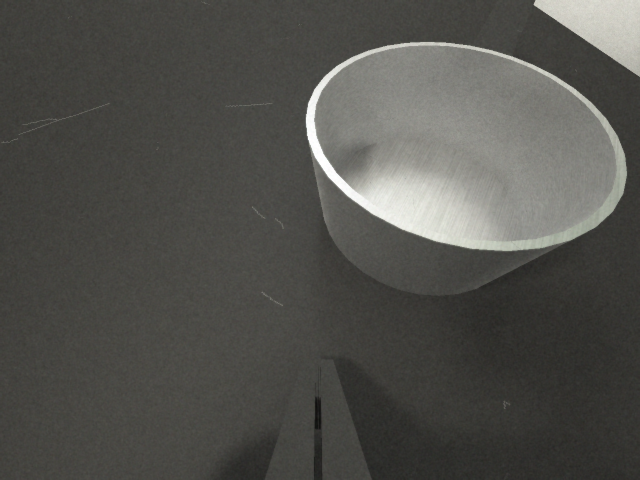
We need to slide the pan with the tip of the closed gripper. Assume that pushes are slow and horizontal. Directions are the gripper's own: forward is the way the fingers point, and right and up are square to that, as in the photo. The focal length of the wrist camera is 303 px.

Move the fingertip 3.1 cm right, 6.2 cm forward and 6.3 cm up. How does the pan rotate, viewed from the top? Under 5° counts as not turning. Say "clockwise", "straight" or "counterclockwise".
clockwise

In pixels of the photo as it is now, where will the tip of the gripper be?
[371, 205]

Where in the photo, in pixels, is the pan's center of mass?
[434, 170]
